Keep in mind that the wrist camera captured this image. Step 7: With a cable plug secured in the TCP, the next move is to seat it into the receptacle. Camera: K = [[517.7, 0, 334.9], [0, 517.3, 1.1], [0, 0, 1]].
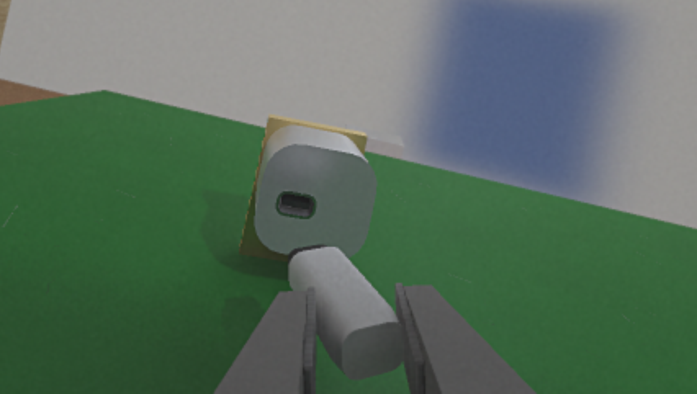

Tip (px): (308, 257)
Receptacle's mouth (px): (296, 205)
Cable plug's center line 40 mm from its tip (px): (363, 334)
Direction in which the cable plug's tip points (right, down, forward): [-0.32, 0.08, 0.94]
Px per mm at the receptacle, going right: 3.0
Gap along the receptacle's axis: 34.3 mm
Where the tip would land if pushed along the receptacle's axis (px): (300, 212)
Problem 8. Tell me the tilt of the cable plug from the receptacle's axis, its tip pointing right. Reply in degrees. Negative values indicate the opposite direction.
-12
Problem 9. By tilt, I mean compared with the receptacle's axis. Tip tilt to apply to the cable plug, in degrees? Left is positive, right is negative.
-12°
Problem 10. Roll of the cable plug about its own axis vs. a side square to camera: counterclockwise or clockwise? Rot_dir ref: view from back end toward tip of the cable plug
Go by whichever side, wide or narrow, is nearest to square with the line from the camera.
Clockwise
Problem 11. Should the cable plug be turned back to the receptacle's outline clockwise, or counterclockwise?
clockwise
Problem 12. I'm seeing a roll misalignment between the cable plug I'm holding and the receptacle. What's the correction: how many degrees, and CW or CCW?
14° CW
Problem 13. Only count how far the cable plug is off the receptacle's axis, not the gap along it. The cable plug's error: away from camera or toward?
Away from the camera.
